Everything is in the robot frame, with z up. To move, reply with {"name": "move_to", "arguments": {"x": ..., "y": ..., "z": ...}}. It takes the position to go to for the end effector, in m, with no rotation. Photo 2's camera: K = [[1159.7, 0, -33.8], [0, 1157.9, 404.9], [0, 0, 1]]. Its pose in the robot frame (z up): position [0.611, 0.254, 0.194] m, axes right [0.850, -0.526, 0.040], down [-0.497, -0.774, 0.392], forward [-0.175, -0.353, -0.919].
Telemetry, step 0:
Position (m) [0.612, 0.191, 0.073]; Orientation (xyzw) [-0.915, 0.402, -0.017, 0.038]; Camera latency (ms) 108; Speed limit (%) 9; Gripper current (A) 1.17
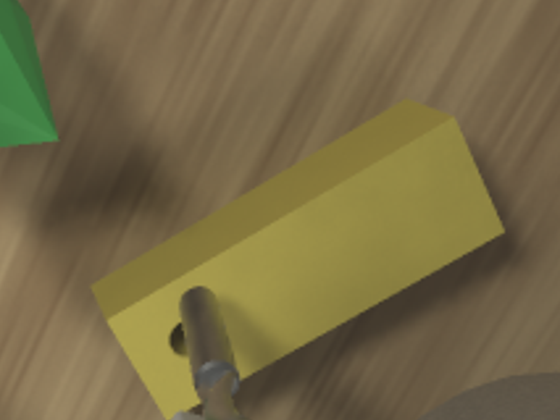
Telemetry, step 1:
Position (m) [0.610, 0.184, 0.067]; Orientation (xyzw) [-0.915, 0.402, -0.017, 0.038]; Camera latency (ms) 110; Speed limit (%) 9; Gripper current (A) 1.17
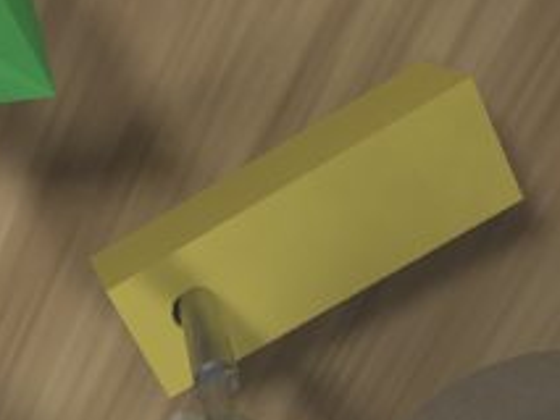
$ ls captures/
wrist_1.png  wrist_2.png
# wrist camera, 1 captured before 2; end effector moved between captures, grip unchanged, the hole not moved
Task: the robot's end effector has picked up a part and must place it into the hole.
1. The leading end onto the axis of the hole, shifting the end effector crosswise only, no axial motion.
{"name": "move_to", "arguments": {"x": 0.609, "y": 0.183, "z": 0.067}}
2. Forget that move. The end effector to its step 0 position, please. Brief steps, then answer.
Now at [0.610, 0.184, 0.067]
Move by [0.002, 0.007, 0.006]
x: 0.610 + 0.002 = 0.612
y: 0.184 + 0.007 = 0.191
z: 0.067 + 0.006 = 0.073
Final answer: {"name": "move_to", "arguments": {"x": 0.612, "y": 0.191, "z": 0.073}}
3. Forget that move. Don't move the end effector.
{"name": "move_to", "arguments": {"x": 0.610, "y": 0.184, "z": 0.067}}
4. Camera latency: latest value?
110 ms
